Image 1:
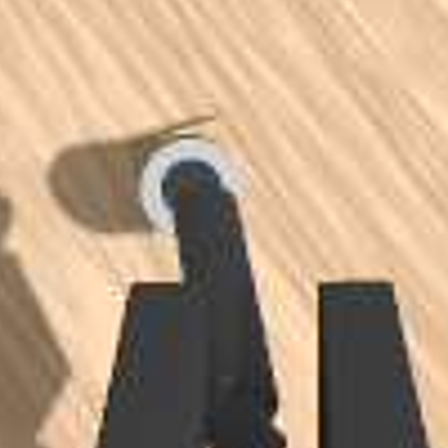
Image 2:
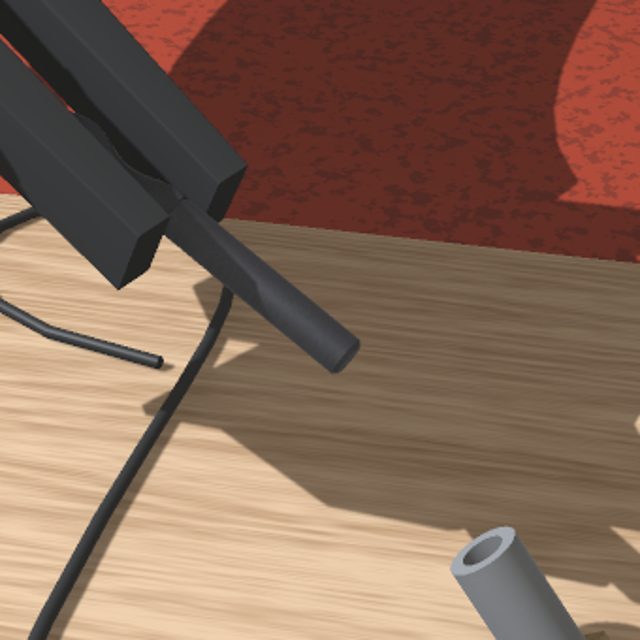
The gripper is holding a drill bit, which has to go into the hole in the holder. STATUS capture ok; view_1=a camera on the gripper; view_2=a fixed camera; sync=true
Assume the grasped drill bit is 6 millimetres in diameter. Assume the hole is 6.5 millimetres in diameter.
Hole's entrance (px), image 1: (191, 189)
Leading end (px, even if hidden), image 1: (205, 209)
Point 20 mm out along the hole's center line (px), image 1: (193, 200)
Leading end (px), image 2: (349, 359)
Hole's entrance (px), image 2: (482, 550)
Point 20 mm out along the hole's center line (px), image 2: (406, 435)
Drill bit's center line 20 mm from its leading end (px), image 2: (237, 267)
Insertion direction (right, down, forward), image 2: [0.53, 0.82, 0.20]
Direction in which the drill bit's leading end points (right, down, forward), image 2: [0.77, 0.62, -0.12]
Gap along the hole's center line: 33.5 mm
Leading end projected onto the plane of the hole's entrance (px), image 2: (478, 554)
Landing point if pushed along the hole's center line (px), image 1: (199, 190)
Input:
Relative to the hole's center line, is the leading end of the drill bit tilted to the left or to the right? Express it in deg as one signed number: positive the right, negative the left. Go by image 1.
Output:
-4
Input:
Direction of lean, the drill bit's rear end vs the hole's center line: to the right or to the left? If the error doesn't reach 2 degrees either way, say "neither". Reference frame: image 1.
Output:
Right
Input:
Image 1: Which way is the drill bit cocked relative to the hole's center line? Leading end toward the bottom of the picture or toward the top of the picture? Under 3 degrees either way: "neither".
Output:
Up
